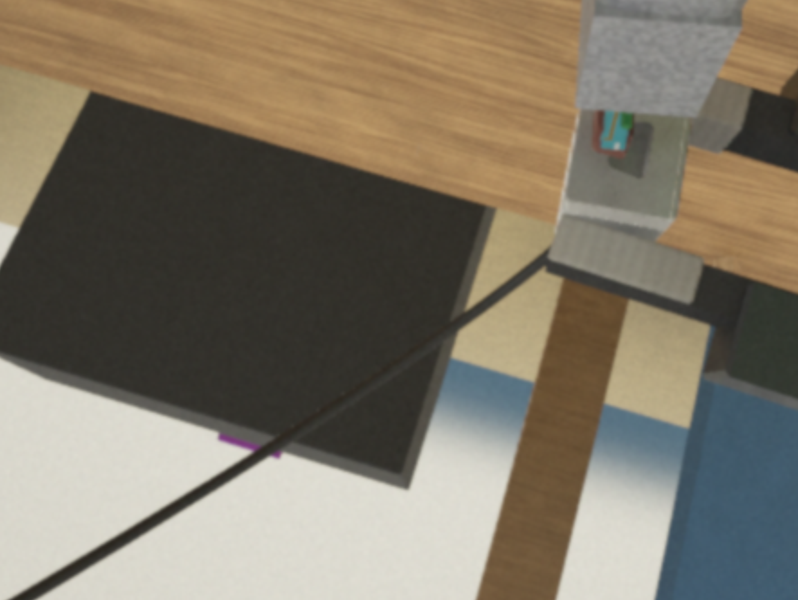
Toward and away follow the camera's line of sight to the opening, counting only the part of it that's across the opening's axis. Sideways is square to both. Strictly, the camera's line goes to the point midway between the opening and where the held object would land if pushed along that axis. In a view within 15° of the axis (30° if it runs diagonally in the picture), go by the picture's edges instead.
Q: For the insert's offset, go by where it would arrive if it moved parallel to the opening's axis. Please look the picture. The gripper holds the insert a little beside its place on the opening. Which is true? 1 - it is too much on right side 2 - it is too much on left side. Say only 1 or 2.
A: 2
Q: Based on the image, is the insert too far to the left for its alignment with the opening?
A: Yes
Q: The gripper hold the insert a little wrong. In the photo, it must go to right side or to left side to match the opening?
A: Right side
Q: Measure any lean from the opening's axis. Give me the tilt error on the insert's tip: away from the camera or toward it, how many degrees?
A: Toward the camera, 7°
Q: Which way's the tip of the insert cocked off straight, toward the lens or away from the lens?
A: Toward
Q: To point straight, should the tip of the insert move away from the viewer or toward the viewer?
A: away
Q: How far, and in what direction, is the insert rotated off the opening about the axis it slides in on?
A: 6 degrees counterclockwise
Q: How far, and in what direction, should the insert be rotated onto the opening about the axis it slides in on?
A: 6 degrees clockwise
